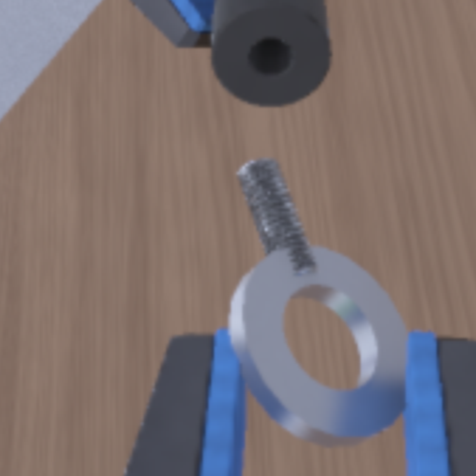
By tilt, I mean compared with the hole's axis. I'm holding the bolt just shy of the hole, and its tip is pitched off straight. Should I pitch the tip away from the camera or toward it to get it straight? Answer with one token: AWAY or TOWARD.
AWAY
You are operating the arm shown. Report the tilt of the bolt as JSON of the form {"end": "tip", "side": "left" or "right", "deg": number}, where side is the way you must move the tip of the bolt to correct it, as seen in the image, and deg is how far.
{"end": "tip", "side": "right", "deg": 19}
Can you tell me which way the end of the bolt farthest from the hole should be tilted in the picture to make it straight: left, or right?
Left
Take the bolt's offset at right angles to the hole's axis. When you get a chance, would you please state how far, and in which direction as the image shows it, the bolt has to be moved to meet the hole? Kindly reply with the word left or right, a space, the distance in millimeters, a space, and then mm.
right 1 mm
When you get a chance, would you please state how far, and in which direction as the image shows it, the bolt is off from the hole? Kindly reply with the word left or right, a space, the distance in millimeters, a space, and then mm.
left 1 mm
